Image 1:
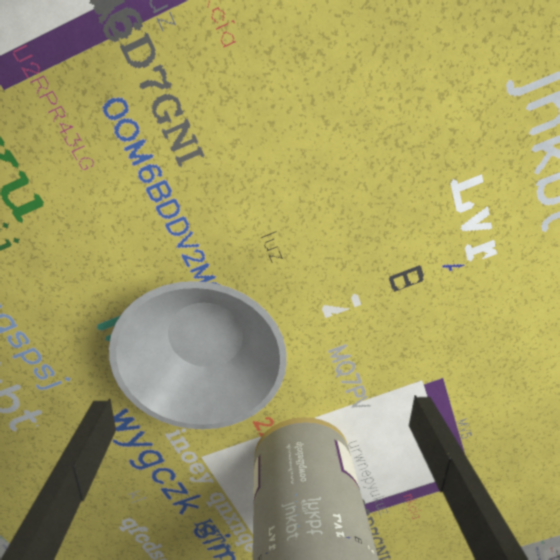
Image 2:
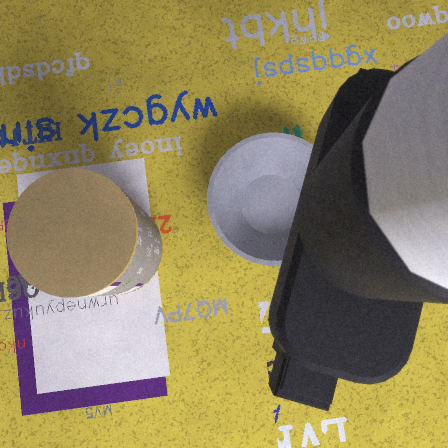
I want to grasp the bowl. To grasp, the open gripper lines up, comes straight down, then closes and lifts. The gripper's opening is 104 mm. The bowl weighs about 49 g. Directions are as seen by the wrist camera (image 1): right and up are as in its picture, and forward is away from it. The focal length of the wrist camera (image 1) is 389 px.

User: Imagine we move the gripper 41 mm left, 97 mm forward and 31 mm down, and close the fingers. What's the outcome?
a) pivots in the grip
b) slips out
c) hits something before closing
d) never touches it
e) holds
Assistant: b

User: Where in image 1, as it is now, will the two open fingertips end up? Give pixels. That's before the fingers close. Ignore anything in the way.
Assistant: (113, 410) and (288, 408)

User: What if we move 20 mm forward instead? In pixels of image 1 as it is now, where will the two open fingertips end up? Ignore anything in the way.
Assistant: (135, 397) and (394, 394)

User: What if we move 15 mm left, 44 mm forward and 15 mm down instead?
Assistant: (121, 413) and (347, 410)

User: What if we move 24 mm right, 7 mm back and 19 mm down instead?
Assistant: (178, 479) and (488, 472)

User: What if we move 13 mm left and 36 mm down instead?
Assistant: (77, 519) and (375, 511)

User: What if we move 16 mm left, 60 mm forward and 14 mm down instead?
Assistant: (132, 401) and (339, 398)

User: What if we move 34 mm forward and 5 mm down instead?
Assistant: (147, 399) and (385, 396)

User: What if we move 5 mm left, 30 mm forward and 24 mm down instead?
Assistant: (132, 446) and (376, 442)
